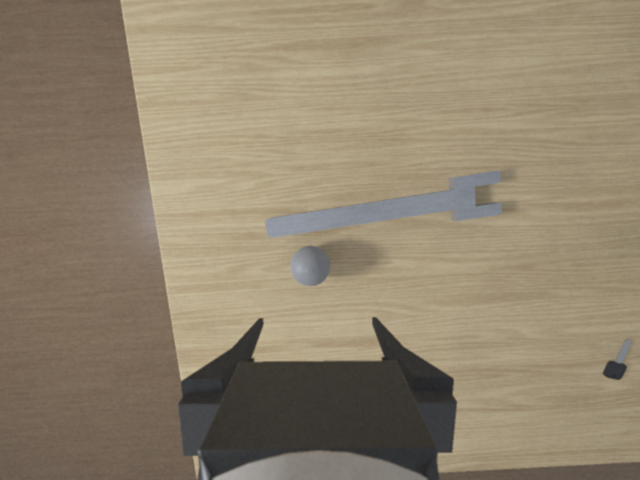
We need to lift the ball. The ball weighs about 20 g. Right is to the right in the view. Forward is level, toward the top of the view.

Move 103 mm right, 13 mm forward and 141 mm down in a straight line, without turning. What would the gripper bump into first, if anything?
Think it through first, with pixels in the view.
Path of the gripper's tip: (317, 320) to (410, 249)
Height above the table: 129 mm to -12 mm
After 162 mm, a finger hits the table at (439, 254).
Answer: The table
